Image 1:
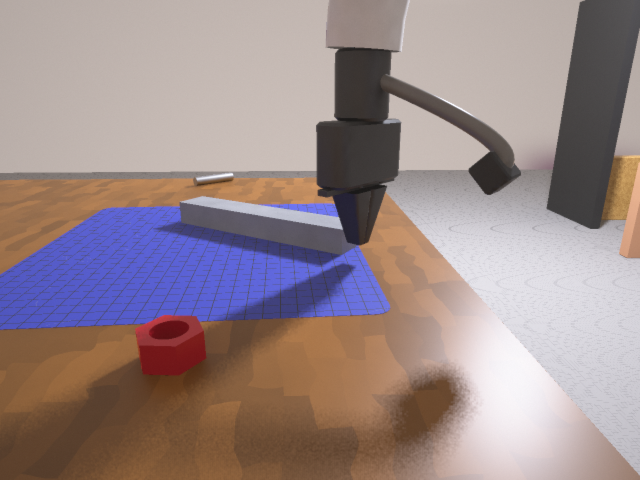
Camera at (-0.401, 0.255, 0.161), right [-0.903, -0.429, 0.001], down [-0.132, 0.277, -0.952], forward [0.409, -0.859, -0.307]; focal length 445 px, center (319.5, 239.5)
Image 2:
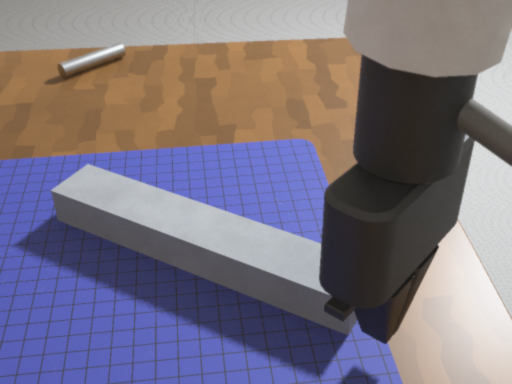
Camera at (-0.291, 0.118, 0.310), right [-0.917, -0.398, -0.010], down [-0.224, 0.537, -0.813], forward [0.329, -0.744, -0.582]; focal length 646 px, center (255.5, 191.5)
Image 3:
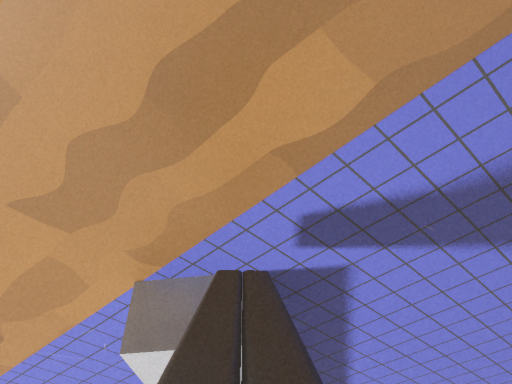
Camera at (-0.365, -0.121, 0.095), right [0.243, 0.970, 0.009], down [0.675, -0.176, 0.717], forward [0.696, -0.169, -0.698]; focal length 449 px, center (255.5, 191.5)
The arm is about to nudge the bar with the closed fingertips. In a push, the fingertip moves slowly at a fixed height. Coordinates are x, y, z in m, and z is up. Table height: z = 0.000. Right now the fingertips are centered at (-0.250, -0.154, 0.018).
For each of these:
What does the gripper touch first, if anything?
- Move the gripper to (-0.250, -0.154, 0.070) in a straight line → Nothing
